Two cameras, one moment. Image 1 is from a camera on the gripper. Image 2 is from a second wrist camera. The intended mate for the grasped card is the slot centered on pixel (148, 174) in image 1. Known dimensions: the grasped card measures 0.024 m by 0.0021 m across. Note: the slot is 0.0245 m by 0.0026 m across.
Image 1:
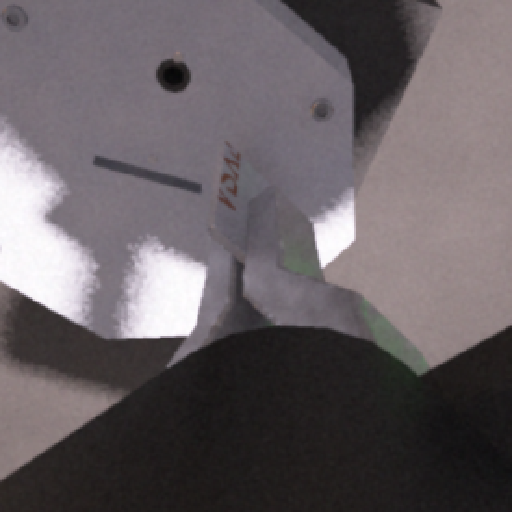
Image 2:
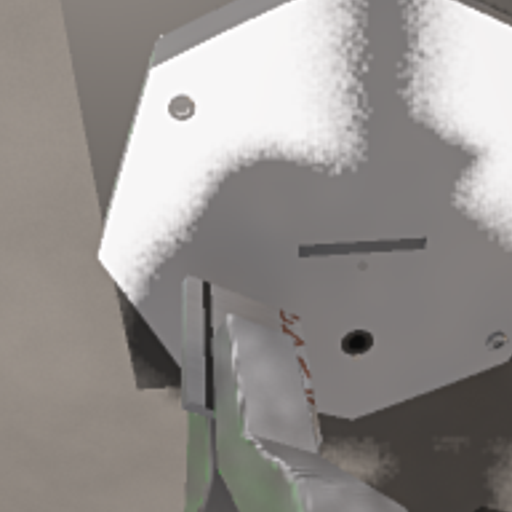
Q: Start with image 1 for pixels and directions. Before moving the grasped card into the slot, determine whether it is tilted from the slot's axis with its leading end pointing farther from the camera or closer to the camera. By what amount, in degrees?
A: 0°

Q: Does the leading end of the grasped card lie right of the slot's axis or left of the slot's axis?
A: Right

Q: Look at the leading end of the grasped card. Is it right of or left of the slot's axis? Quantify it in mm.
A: Right, 24 mm

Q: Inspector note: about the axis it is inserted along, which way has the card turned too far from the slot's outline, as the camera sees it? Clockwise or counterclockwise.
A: clockwise

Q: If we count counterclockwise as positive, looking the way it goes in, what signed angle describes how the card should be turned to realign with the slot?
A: 31°

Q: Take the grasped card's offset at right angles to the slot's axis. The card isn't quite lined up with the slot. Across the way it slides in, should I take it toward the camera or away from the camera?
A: away

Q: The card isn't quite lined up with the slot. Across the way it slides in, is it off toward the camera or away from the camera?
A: toward

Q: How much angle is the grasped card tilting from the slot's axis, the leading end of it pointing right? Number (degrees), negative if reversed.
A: 0
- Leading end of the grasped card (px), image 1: (260, 180)
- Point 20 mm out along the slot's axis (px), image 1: (133, 225)
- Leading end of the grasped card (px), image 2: (242, 299)
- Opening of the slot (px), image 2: (363, 247)
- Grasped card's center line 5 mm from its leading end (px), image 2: (244, 316)
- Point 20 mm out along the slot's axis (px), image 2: (385, 315)
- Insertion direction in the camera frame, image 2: [0.01, -0.65, 0.76]
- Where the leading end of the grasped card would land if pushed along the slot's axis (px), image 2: (241, 289)
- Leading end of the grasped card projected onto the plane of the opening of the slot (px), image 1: (260, 173)
